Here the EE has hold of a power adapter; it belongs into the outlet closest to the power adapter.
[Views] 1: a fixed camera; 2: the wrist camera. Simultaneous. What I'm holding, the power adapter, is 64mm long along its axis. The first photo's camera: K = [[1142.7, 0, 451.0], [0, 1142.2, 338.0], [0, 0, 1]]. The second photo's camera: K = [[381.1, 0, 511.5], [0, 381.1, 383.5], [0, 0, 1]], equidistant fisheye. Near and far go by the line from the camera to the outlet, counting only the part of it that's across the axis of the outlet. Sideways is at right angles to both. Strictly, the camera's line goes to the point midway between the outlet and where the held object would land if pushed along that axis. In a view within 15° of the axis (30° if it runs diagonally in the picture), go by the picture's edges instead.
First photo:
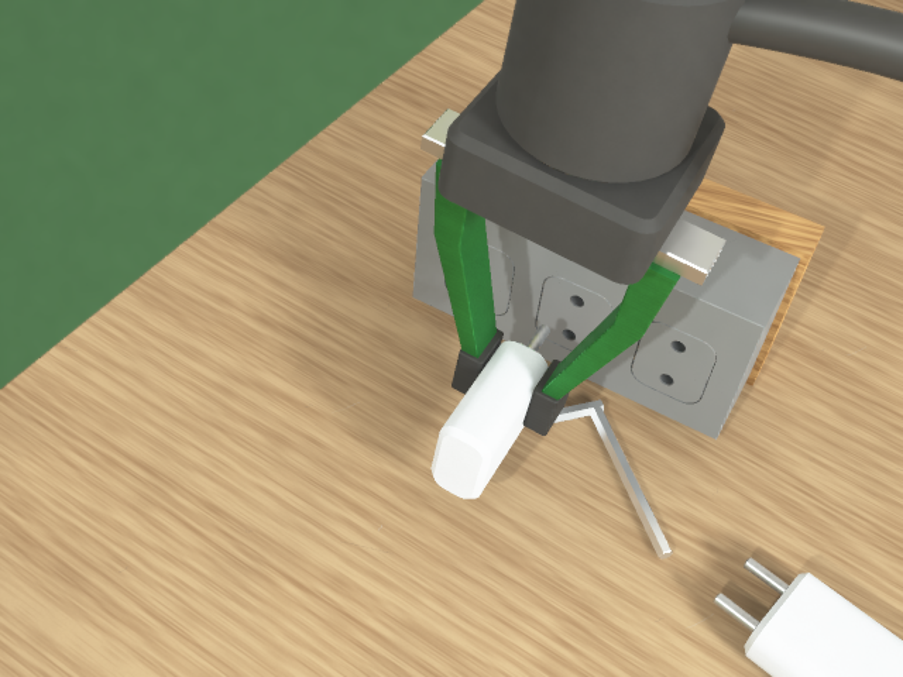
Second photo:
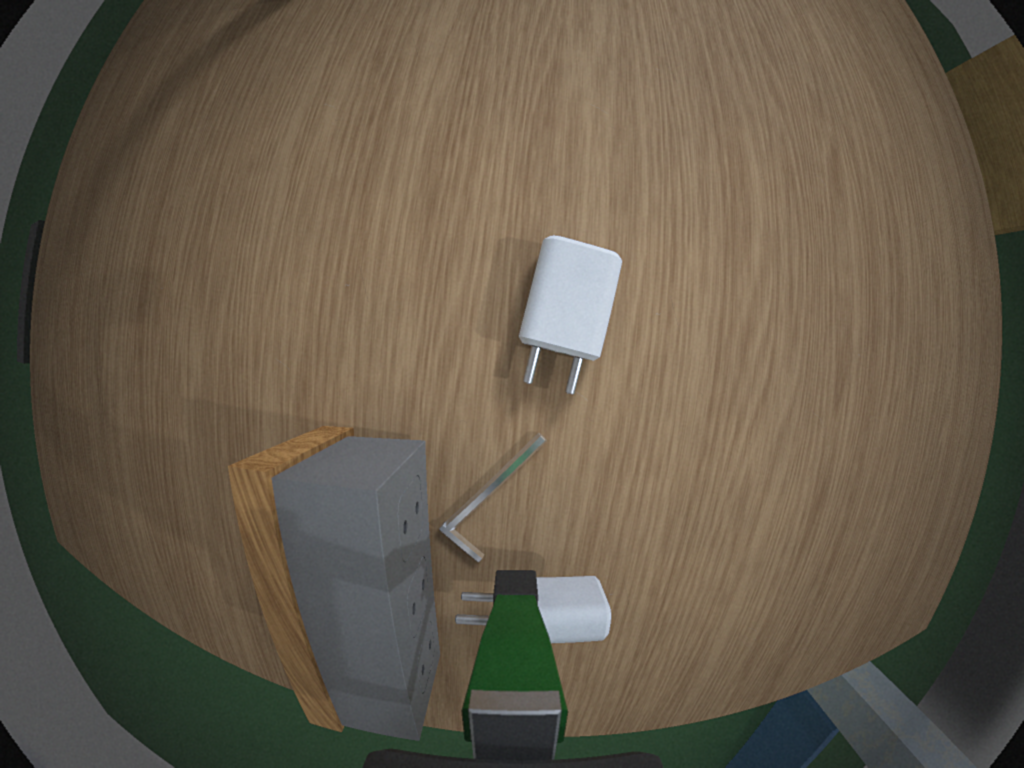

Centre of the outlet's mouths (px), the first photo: [572, 318]
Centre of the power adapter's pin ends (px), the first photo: [540, 344]
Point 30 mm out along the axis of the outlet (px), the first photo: [537, 370]
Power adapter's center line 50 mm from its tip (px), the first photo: [477, 438]
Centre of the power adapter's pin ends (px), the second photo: [458, 606]
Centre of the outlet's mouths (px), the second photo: [418, 596]
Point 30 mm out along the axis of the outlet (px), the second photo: [486, 601]
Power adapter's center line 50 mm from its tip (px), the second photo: [571, 608]
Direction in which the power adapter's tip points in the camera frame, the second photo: [-1.00, -0.01, 0.01]
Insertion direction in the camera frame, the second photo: [-1.00, -0.02, 0.01]
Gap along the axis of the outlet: 0.0176 m
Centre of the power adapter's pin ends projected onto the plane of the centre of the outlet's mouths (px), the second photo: [420, 603]
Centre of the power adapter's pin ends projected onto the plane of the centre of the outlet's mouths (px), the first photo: [560, 314]
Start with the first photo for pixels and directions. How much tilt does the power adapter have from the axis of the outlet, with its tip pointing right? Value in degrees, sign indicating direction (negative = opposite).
-1
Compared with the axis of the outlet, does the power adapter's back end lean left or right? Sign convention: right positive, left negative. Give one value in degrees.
1
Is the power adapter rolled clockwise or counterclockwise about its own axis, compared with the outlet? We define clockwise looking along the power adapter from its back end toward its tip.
Clockwise
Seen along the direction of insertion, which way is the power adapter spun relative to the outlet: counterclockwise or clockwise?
It's spun clockwise.
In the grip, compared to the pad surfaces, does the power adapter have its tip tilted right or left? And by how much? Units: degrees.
0°
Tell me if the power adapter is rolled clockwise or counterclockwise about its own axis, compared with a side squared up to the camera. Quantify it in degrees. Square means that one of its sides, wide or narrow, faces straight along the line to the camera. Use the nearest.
Counterclockwise, 10°
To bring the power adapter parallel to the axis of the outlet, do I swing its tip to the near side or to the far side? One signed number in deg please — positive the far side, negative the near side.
0
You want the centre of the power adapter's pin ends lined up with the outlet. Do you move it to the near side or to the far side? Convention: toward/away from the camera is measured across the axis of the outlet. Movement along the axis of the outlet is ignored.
Near side
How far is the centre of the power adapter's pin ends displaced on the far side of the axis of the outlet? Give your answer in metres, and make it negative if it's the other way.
0.0021
